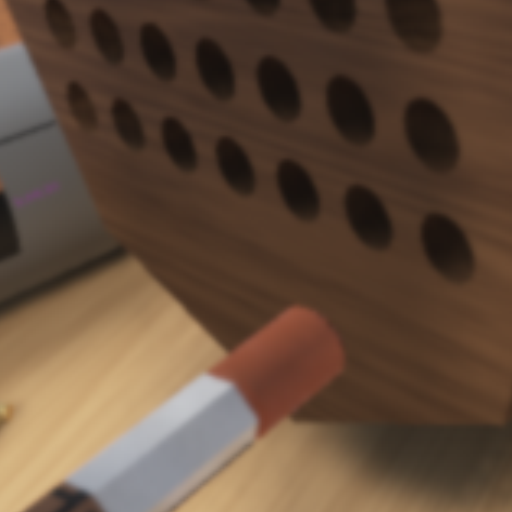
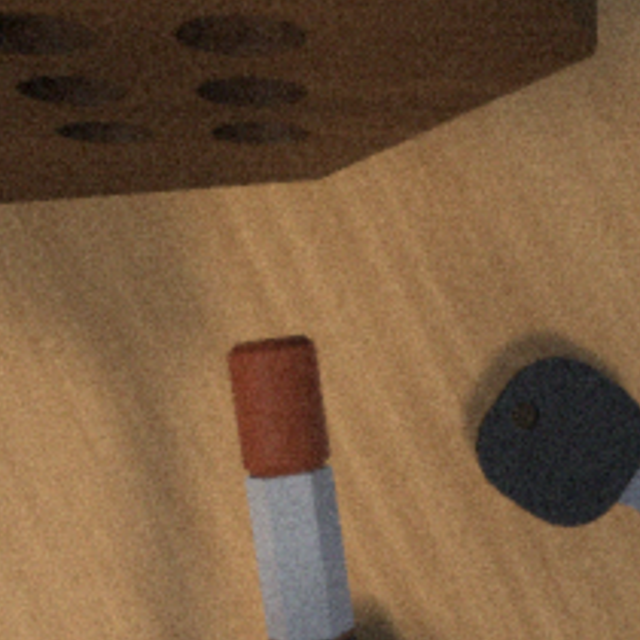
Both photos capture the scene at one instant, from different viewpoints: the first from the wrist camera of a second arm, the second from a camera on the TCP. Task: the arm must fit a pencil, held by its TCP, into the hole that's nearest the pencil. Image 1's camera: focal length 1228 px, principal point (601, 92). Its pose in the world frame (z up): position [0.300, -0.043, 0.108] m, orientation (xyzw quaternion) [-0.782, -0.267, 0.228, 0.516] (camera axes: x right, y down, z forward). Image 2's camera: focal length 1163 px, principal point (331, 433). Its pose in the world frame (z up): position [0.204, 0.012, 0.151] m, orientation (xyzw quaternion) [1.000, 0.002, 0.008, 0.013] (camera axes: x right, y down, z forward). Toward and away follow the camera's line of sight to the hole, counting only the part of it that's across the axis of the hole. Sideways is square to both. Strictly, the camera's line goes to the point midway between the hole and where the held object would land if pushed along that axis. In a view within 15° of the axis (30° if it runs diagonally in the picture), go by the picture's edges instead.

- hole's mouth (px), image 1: (447, 248)
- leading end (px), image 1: (320, 336)
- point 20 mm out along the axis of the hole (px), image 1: (308, 326)
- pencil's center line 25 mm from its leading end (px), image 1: (128, 489)
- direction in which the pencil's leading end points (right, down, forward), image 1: [0.53, -0.42, 0.74]
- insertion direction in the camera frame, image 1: [0.65, -0.33, 0.69]
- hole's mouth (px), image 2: (260, 133)
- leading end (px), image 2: (269, 339)
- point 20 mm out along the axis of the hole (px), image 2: (260, 345)
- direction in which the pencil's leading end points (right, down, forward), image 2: [-0.14, -0.99, -0.10]
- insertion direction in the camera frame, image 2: [0.00, -1.00, -0.03]
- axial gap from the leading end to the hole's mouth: 19 mm
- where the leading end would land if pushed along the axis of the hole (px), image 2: (269, 136)
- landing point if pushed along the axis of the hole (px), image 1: (453, 260)

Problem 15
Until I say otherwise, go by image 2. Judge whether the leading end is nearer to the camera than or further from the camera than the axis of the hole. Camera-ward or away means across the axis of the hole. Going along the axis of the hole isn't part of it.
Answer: further

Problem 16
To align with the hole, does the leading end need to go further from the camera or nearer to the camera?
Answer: nearer

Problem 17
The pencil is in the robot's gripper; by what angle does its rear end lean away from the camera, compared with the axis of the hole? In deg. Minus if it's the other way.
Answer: 4

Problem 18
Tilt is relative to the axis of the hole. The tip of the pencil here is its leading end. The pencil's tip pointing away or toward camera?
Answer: toward

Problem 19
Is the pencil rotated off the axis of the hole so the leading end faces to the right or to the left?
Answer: left

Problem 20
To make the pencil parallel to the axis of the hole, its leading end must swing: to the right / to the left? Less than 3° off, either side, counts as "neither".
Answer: right
